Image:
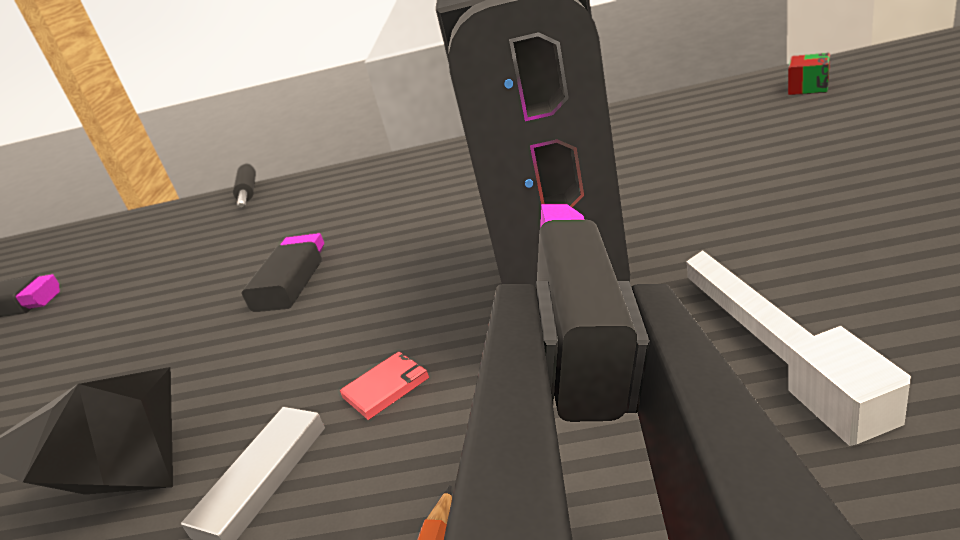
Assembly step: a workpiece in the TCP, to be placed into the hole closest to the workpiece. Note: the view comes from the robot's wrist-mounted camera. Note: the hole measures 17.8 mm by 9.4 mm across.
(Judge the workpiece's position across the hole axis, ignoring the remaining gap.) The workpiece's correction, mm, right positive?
3.7 mm

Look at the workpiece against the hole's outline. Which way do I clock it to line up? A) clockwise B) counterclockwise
B
